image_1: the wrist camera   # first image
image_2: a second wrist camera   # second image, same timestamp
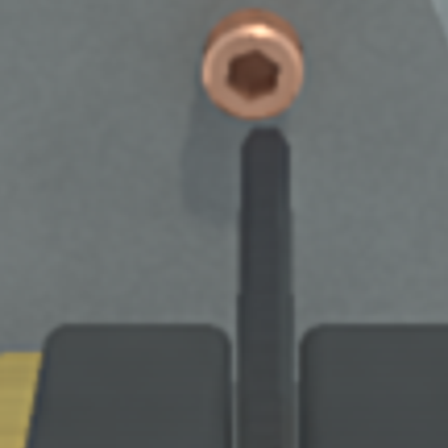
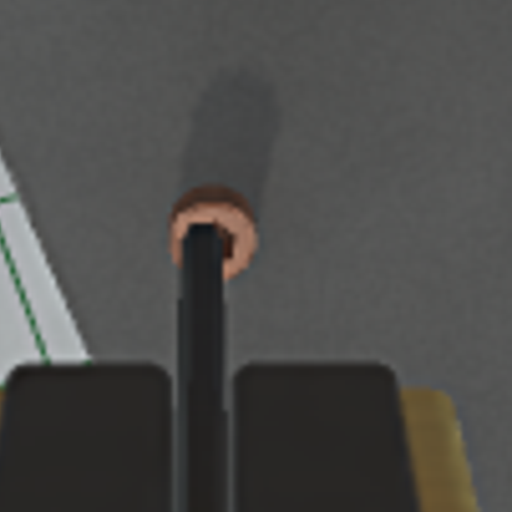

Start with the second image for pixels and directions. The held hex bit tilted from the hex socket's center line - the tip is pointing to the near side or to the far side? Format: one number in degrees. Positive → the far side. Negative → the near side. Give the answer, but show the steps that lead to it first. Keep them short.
Tip at [201, 239]
30 mm back along its center line: [201, 431]
If it were straight, that would be at [201, 431]
The difference has a component of 0.0 px to the far side
At about 14.47 px/mm, that's 0.0 / 14.47 = 0.0 mm
Its tail end leans asin(0.0 / 30) = 0° that way
So: 0

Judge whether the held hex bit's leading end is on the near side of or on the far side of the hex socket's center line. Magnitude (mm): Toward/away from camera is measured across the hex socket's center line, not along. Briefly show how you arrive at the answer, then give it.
The second image: tip at [201, 239], hex socket at [212, 244]
The first image: tip at [265, 144], hex socket at [252, 75]
Let g be the gap along the axis, d the offset away from the second image's camera, and s the offset to the right in the second image
s ≈ -0.8 mm
In the second image it looks -0.3 mm out along the axis: 0.4 g + 0.92 d + 0.01 s = -0.3
In the first image it looks 4.5 mm out along the axis: 0.36 g - 0.93 d + 0.02 s = 4.5
Solving: g = 5.5 mm, d = -2.7 mm
So: Near side, 2.7 mm

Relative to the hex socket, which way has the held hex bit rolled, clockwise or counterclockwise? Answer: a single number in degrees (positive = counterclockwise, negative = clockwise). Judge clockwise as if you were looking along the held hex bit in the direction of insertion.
-21

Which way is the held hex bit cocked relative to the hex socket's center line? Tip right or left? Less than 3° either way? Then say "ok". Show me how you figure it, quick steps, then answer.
Tip at [201, 239]
30 mm back along its center line: [201, 431]
If it were straight, that would be at [201, 431]
The difference has a component of 0.0 px left
At about 16.02 px/mm, that's 0.0 / 16.02 = 0.0 mm
Its tail end leans asin(0.0 / 30) = 0° that way
So: ok

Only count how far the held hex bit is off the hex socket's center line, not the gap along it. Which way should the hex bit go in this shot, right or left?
It should go right.

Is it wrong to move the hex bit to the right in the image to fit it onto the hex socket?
No

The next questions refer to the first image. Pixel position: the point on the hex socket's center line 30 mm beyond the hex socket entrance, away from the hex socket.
[250, 264]

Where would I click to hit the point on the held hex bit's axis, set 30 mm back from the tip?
[265, 354]

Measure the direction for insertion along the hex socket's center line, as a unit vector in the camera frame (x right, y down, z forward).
[0.00, -0.27, 0.96]

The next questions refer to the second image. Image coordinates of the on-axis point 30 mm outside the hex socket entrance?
[214, 429]

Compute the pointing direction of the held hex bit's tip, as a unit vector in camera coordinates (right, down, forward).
[0.00, -0.27, 0.96]

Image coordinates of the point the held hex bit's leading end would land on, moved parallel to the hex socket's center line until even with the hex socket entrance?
[201, 211]

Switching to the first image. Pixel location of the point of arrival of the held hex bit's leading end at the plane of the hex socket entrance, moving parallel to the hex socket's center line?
[265, 113]
